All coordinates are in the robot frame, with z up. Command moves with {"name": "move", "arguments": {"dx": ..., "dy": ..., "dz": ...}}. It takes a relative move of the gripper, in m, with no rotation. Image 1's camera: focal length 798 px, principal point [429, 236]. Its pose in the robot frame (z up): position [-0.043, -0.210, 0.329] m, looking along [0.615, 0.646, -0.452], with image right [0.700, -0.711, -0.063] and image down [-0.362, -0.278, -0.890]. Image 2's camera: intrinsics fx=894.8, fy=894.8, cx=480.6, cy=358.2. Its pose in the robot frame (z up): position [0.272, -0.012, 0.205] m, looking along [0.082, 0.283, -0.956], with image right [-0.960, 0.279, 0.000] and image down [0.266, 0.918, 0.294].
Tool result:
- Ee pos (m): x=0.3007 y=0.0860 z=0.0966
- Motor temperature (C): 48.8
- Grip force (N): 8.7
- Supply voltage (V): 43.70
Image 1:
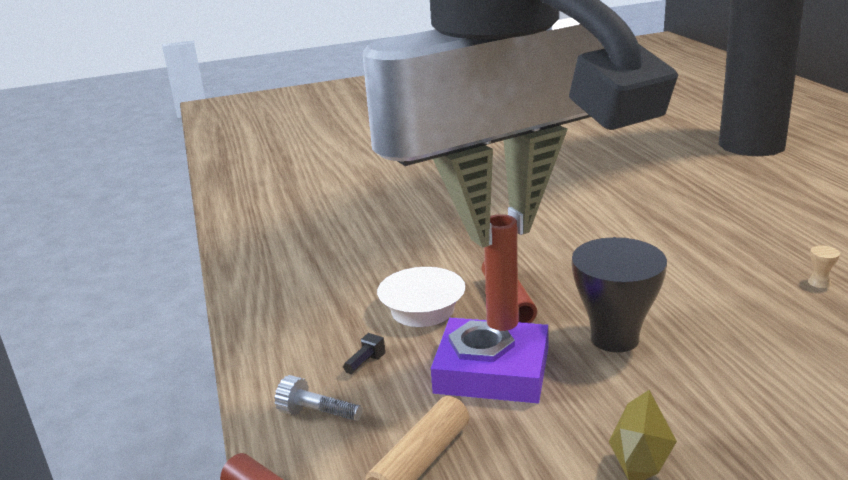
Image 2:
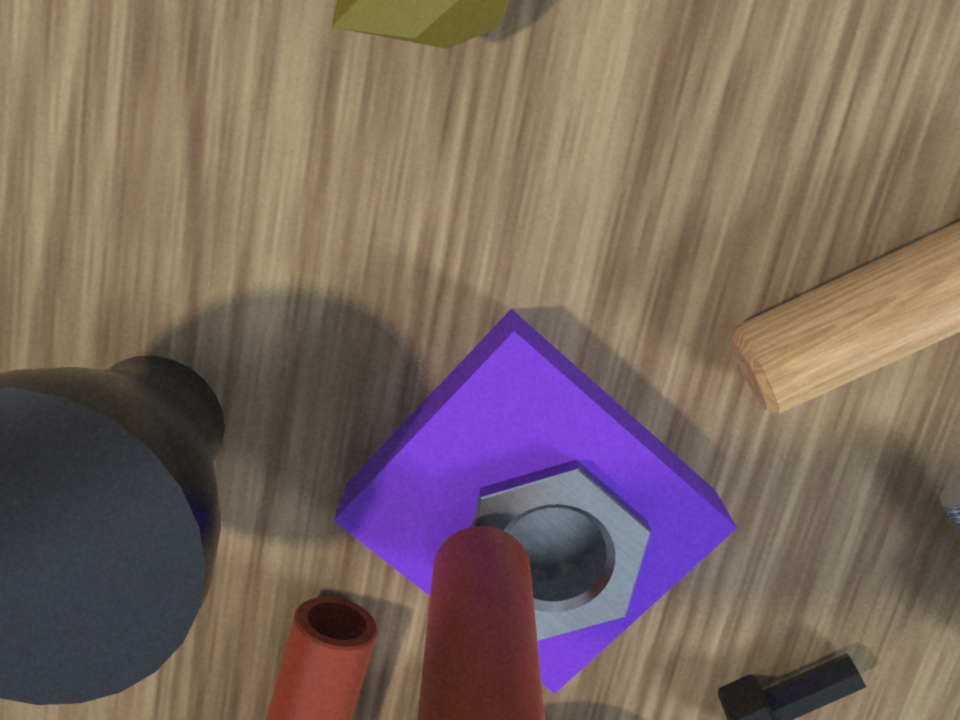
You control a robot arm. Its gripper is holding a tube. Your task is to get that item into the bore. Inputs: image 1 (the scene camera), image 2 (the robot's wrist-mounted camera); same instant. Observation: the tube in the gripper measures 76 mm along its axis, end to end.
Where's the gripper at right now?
x=0.3007 y=0.0860 z=0.0966
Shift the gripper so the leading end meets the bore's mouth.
{"name": "move", "arguments": {"dx": -0.0155, "dy": 0.0056, "dz": -0.0064}}
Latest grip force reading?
8.7 N
